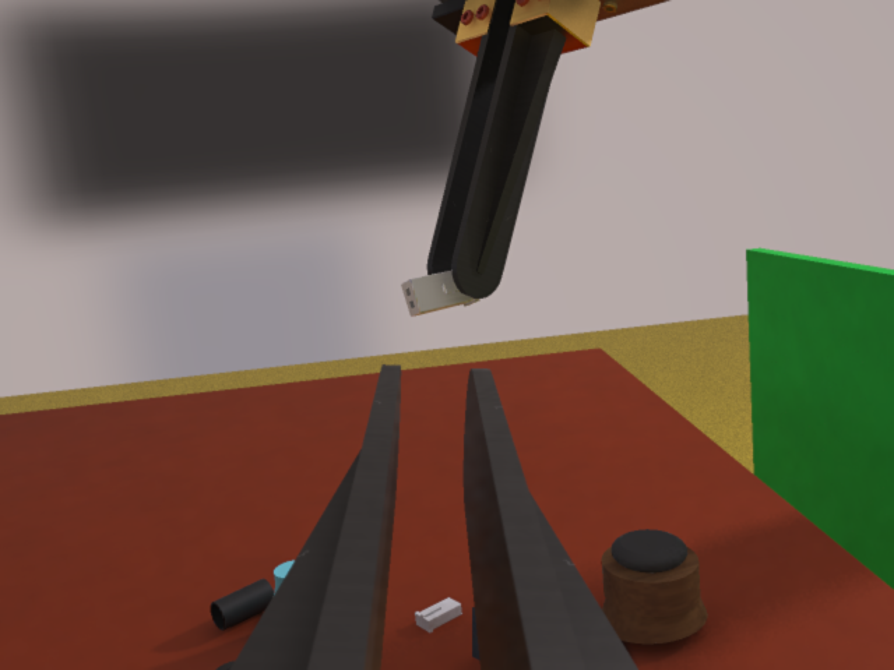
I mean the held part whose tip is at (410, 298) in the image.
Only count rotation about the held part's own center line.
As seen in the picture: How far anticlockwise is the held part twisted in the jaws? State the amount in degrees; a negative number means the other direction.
18
